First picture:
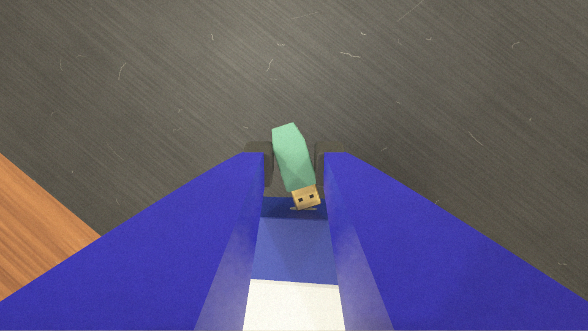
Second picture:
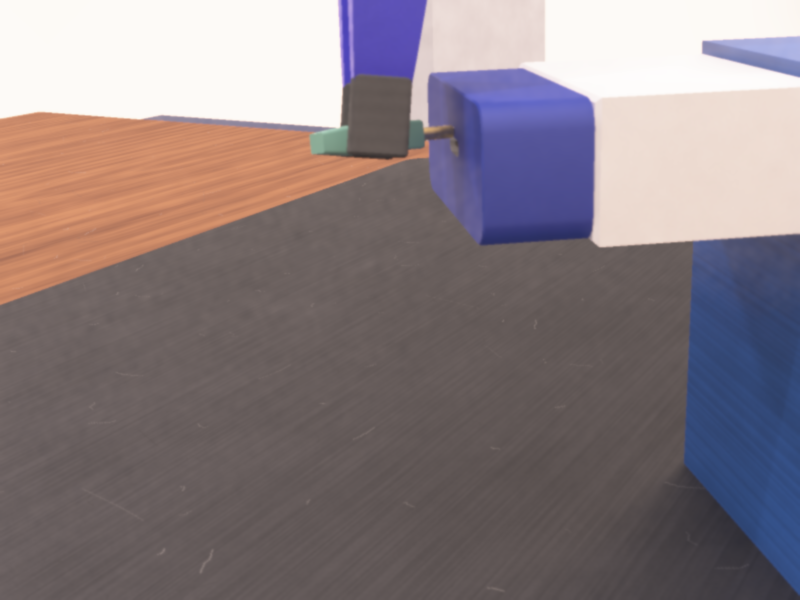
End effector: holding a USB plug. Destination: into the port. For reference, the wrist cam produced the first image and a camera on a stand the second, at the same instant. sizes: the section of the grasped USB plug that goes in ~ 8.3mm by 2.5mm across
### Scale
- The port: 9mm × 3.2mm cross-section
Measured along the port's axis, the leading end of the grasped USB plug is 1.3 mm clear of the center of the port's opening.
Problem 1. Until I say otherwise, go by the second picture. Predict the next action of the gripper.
Swing the USB plug's rear end 17° to the far side, pivoting on its tip. Turn it 11° clockwise, as seen from its rear end. Shift the USB plug 2.8 mm toward the bottom of the picture and 1.9 mm to the near side. Then slide it straight in.
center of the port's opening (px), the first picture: x=303, y=208
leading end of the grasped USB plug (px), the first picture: x=309, y=206
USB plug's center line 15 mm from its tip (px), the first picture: x=294, y=162
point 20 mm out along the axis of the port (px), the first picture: x=302, y=147
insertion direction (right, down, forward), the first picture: [0.01, 0.99, 0.17]
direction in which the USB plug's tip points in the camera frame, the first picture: [0.31, 0.94, 0.13]
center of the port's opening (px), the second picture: x=454, y=146
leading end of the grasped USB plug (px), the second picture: x=445, y=132
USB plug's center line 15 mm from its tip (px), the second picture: x=376, y=138
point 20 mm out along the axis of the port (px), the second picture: x=352, y=151
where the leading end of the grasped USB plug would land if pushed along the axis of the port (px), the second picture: x=451, y=131
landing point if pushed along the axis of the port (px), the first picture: x=309, y=210
